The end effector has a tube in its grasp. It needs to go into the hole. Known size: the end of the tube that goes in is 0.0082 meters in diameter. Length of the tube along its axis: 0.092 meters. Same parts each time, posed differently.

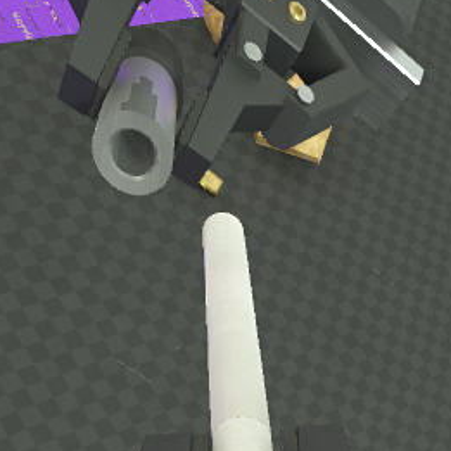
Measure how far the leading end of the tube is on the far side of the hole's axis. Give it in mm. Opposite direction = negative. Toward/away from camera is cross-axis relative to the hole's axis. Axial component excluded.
4.4
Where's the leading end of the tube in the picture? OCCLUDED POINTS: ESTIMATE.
(223, 231)
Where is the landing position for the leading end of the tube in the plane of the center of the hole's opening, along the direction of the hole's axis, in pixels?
(221, 191)

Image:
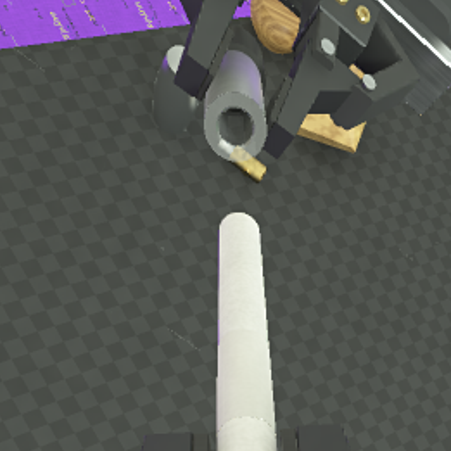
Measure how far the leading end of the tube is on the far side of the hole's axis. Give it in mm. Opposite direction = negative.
0.0
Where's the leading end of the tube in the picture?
(239, 231)
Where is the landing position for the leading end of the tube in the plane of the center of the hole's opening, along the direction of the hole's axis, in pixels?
(235, 128)

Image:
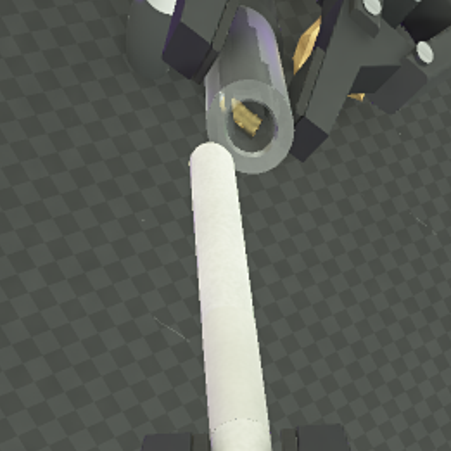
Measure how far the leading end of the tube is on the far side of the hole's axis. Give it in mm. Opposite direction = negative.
3.6
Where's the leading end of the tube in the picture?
(211, 162)
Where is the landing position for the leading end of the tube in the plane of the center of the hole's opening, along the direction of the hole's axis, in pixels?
(211, 149)

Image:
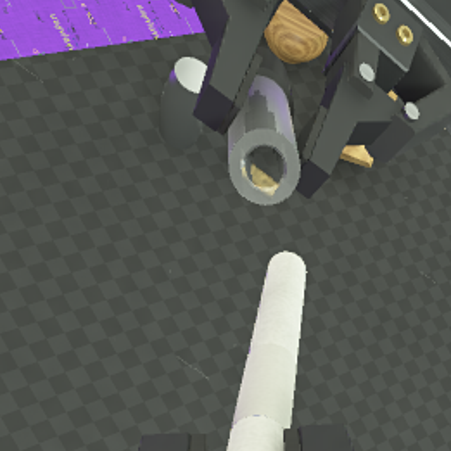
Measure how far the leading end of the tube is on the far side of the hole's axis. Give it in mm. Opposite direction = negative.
10.3
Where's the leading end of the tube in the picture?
(287, 269)
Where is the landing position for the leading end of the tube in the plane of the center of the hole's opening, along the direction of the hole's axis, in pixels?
(279, 212)
